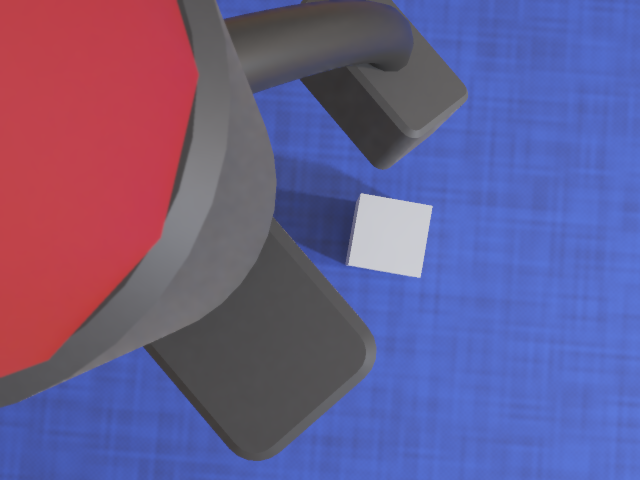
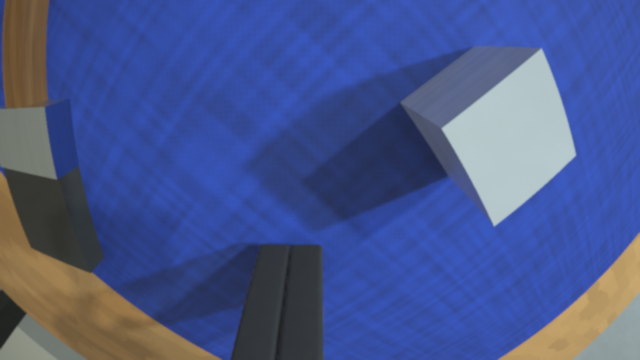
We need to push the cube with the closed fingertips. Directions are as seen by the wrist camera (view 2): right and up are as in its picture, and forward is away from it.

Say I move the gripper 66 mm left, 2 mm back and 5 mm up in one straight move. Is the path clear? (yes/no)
yes
